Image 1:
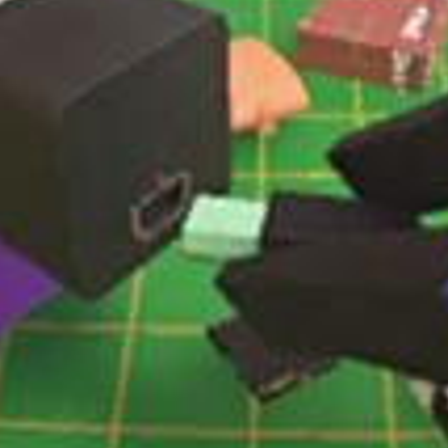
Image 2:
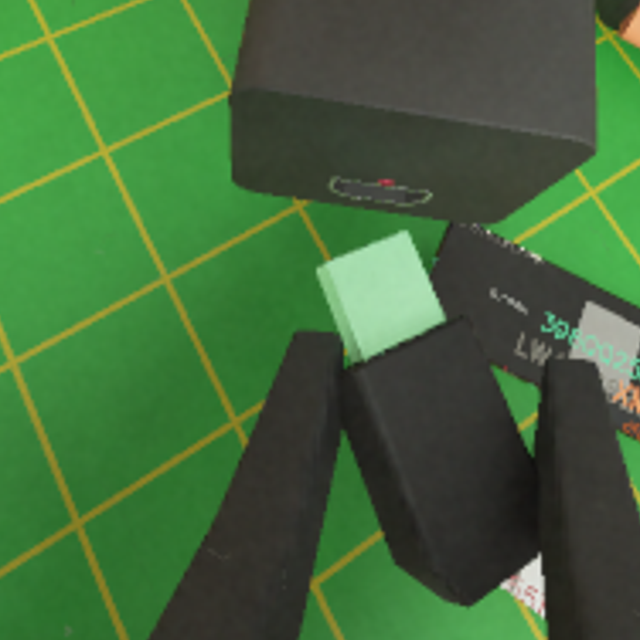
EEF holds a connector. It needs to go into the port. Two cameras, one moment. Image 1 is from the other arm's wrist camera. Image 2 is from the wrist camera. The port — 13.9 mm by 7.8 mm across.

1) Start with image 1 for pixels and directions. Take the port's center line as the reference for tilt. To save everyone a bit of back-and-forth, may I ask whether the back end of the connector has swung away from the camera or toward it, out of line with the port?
Away
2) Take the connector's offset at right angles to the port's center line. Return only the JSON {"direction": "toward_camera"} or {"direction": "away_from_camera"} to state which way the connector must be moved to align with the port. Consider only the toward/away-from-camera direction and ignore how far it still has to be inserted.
{"direction": "away_from_camera"}
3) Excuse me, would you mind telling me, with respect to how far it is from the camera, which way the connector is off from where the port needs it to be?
Too near the camera
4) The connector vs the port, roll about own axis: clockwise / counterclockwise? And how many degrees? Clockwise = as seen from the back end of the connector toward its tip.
14° clockwise
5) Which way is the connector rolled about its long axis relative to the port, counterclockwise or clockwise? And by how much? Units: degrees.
14° clockwise
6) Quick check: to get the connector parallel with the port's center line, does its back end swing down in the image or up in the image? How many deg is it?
22° down
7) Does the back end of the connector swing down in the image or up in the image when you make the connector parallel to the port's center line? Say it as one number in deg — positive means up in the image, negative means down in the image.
-22
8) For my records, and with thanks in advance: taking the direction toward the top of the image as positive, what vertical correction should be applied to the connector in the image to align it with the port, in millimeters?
+1 mm
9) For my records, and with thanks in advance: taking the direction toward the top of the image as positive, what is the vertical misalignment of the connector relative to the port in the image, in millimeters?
-1 mm
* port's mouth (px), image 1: (161, 207)
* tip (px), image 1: (189, 229)
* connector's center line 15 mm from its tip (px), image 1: (270, 239)
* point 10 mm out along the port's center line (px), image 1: (200, 229)
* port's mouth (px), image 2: (378, 193)
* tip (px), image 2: (358, 251)
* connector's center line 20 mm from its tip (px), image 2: (414, 390)
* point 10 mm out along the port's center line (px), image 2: (370, 260)
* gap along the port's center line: 0.9 cm
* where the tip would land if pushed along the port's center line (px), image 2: (365, 189)
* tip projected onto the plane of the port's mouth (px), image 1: (153, 209)
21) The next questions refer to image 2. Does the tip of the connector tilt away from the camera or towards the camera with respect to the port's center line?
towards
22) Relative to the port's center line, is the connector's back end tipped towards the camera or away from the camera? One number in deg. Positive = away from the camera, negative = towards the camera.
6
